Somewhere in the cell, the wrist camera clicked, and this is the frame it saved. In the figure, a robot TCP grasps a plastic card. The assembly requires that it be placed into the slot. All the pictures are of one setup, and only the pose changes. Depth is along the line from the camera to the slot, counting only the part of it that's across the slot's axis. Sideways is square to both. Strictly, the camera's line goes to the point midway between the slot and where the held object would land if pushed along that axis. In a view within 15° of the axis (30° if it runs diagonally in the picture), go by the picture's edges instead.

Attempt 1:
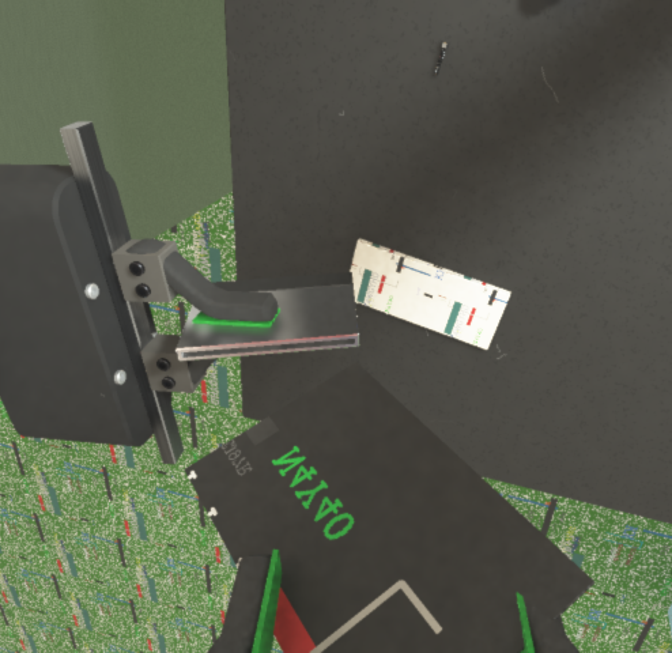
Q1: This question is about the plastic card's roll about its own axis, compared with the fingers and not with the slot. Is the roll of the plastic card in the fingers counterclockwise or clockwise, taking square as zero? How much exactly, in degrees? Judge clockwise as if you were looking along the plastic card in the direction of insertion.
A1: Counterclockwise, 13°

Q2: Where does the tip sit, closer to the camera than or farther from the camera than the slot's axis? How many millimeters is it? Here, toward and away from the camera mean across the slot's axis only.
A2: Closer, 1 mm

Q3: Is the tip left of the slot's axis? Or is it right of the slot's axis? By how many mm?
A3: Right, 4 mm

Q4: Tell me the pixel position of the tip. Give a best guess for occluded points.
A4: (275, 413)

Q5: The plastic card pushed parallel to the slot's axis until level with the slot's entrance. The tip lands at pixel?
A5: (281, 346)

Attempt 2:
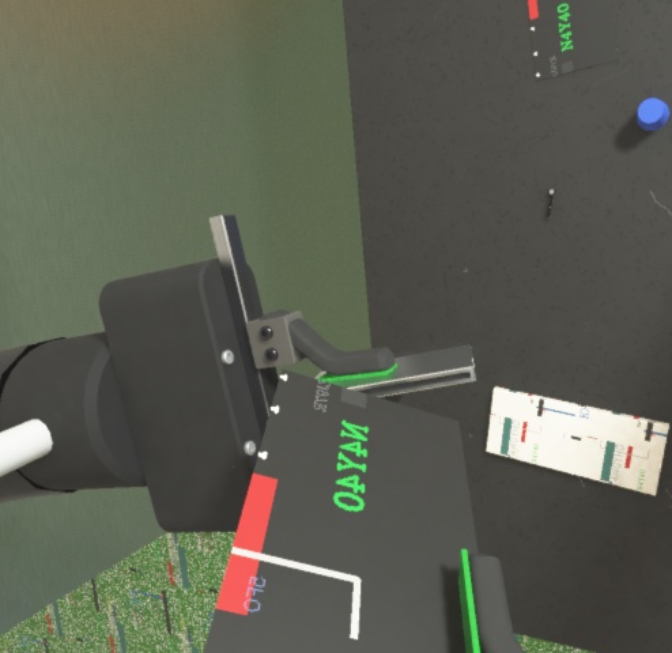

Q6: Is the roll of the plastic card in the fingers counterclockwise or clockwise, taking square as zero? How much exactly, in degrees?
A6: Clockwise, 20°

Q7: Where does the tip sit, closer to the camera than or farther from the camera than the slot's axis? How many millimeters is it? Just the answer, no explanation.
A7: Closer, 2 mm

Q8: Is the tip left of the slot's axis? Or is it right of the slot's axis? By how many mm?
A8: Left, 2 mm

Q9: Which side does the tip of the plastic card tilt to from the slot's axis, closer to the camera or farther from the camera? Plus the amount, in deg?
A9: Closer, 17°

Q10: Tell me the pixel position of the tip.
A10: (372, 396)

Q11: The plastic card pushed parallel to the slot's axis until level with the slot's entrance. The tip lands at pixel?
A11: (379, 381)

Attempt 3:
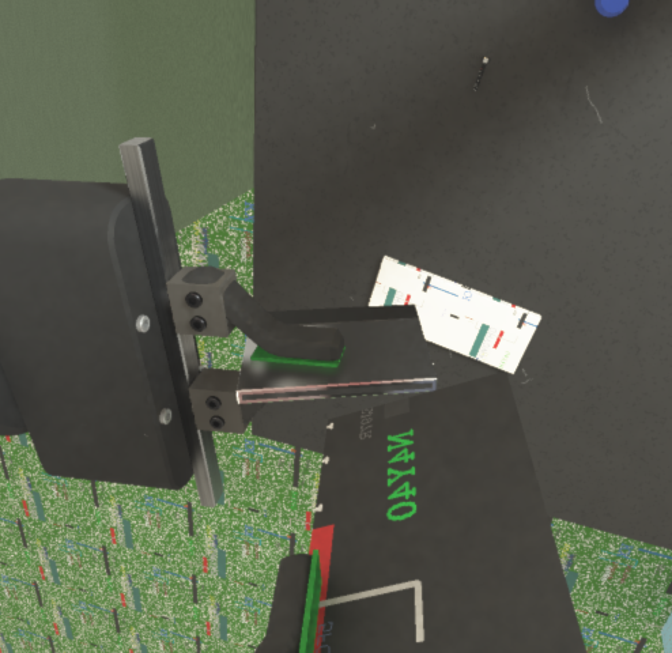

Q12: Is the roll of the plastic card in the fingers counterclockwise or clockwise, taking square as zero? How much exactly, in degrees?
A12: Counterclockwise, 19°

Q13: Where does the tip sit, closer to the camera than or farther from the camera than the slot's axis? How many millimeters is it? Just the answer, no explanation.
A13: Farther, 3 mm

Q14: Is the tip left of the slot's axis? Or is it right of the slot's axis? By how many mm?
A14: Right, 22 mm

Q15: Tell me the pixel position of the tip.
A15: (415, 396)

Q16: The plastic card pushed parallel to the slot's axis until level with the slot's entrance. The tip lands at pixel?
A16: (413, 389)

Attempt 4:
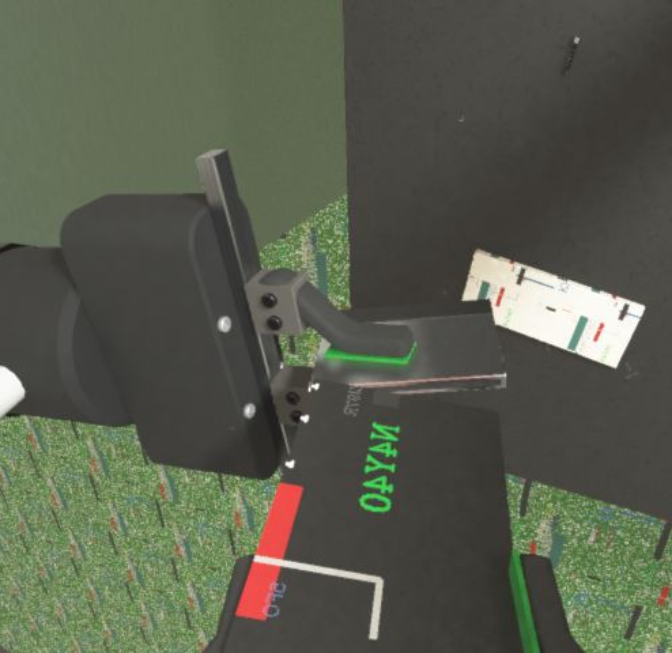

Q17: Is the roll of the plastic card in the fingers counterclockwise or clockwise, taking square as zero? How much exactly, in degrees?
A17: Clockwise, 9°

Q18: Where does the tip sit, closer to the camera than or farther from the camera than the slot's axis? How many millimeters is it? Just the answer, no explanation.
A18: 0 mm

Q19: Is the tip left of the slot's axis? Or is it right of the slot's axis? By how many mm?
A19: 0 mm

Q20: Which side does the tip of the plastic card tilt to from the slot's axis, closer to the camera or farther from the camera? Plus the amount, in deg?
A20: 0°

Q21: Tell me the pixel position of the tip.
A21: (406, 395)

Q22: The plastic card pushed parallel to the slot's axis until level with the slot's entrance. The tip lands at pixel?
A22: (406, 389)
